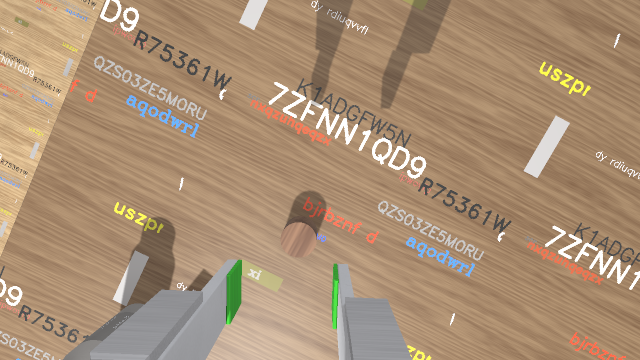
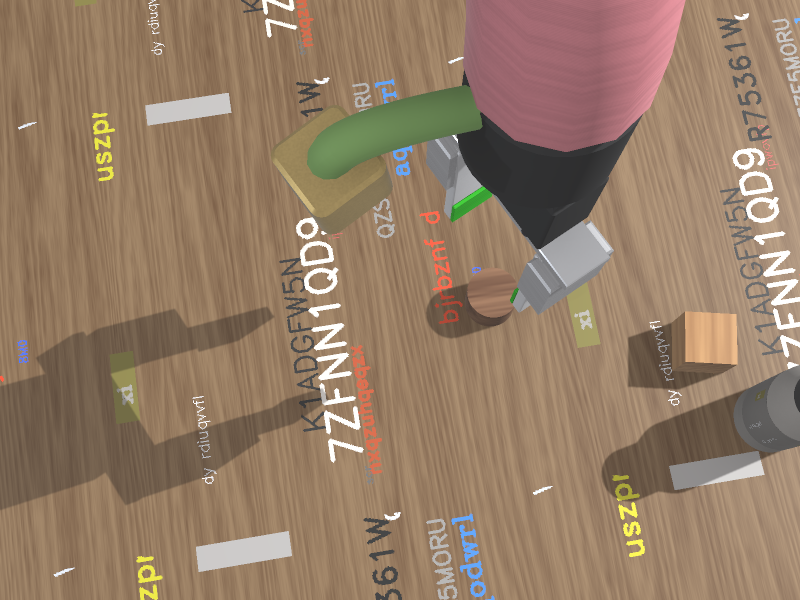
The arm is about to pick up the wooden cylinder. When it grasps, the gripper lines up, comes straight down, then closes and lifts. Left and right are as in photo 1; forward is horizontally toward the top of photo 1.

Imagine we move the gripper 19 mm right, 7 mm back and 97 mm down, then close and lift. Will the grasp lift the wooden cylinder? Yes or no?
No

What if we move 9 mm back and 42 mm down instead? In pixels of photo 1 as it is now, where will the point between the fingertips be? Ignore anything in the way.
(294, 268)

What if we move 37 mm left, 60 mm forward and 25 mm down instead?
(226, 165)

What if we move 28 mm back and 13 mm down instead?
(290, 319)
